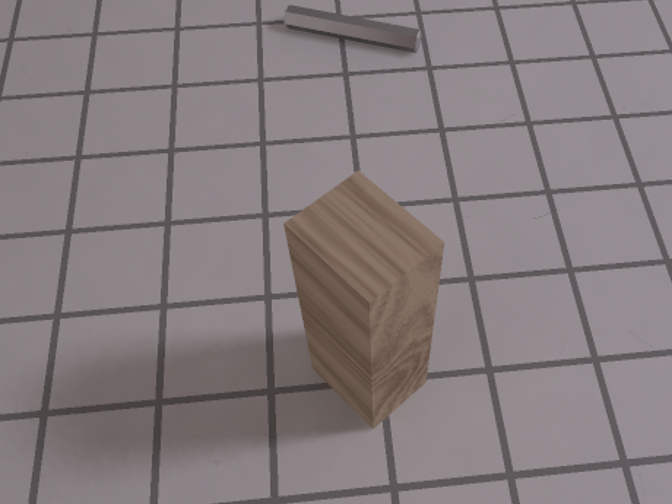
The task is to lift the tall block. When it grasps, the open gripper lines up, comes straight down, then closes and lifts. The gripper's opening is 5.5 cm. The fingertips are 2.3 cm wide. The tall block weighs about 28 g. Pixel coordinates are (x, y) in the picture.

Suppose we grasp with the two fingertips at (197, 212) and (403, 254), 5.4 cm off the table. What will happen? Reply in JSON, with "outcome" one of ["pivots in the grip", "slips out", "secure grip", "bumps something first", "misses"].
{"outcome": "bumps something first"}
